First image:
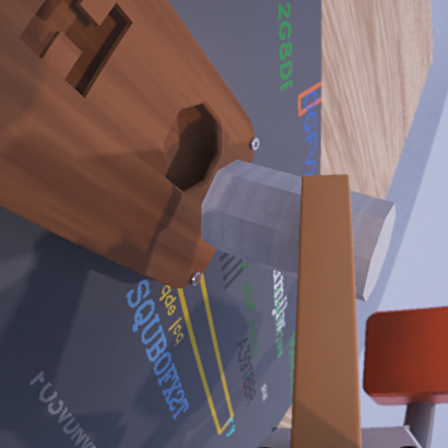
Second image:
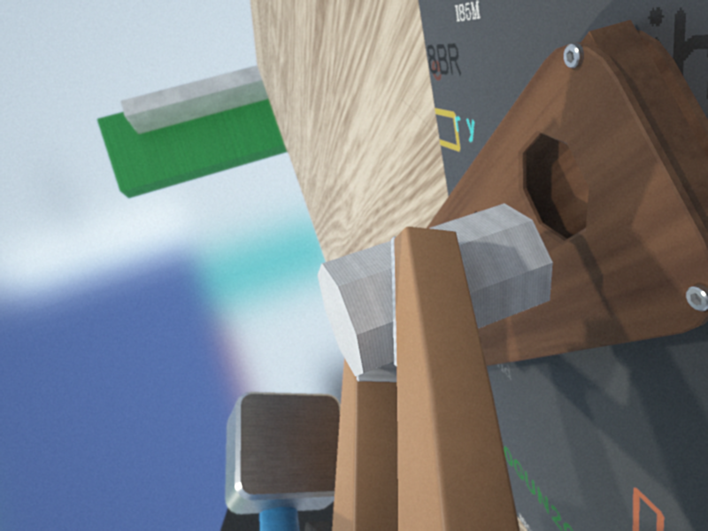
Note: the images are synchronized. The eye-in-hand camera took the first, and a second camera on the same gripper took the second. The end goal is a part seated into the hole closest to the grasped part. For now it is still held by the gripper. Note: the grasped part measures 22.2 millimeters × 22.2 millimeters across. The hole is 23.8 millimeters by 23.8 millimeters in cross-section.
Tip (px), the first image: [226, 204]
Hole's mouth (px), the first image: [195, 148]
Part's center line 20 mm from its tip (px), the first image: [296, 227]
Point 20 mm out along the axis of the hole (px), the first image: [255, 161]
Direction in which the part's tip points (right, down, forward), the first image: [-0.90, -0.27, 0.33]
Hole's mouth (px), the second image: [549, 188]
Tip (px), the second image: [516, 257]
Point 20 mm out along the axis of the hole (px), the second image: [472, 214]
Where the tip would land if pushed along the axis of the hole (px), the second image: [578, 235]
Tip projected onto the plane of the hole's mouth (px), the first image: [180, 191]
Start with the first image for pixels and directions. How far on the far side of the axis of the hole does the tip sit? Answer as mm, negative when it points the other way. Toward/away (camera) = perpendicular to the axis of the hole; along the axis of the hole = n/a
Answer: -1.7
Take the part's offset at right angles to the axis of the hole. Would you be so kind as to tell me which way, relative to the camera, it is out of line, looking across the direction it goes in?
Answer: Toward the camera
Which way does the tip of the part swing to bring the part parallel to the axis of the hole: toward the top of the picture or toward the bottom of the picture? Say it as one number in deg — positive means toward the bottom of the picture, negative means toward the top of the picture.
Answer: 2
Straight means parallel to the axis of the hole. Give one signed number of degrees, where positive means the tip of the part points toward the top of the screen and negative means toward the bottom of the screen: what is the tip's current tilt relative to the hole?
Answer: 2
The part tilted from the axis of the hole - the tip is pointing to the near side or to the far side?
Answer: Near side
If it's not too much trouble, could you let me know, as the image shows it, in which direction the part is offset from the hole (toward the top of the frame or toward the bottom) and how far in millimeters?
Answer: Toward the bottom of the frame, 12.7 mm
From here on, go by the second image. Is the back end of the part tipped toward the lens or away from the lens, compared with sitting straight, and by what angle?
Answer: Toward the lens, 4°
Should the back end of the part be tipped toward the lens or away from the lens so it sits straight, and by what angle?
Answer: Away from the lens, 4°
